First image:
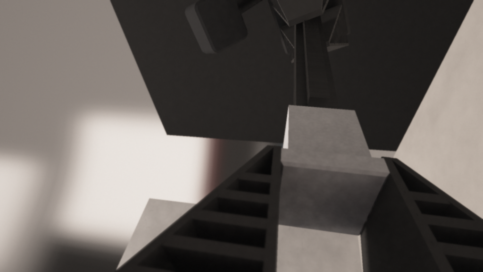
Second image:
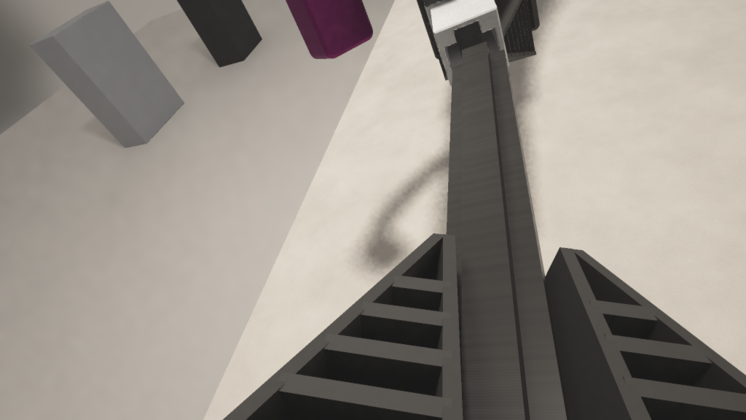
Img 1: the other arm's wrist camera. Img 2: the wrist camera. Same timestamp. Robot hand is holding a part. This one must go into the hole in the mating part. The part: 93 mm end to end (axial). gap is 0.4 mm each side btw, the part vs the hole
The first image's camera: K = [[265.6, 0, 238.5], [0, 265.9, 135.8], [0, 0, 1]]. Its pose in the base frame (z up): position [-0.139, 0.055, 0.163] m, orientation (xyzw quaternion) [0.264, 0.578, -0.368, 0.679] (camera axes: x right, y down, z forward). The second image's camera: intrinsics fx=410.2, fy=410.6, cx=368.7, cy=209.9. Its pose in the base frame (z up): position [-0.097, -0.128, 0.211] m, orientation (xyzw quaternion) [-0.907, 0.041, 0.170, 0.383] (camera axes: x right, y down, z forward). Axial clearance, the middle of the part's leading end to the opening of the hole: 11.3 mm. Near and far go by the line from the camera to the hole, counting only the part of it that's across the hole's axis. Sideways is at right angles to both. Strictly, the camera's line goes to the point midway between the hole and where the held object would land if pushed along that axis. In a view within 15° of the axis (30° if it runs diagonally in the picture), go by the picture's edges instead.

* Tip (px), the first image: (315, 114)
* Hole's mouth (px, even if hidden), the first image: (315, 132)
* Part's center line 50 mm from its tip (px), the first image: (309, 49)
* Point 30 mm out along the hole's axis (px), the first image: (309, 87)
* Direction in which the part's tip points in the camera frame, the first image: [-0.15, 0.67, -0.73]
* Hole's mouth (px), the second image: (472, 50)
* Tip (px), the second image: (480, 69)
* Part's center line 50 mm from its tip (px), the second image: (489, 195)
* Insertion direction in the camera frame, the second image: [0.07, -0.68, 0.73]
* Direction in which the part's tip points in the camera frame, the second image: [0.16, -0.70, 0.70]
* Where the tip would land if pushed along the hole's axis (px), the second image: (475, 52)
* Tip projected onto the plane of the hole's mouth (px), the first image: (318, 134)
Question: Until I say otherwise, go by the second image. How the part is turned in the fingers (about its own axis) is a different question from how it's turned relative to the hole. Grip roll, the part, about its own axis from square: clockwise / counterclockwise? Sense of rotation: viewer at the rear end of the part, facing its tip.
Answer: Counterclockwise
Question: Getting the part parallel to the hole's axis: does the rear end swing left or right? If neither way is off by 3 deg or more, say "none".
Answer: Right
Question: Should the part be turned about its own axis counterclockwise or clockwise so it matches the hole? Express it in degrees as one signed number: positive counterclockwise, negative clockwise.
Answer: -1
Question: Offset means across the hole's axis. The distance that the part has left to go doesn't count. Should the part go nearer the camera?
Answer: Yes
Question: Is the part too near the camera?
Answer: No
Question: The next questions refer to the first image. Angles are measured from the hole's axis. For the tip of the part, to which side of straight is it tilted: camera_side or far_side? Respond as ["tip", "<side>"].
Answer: ["tip", "far_side"]
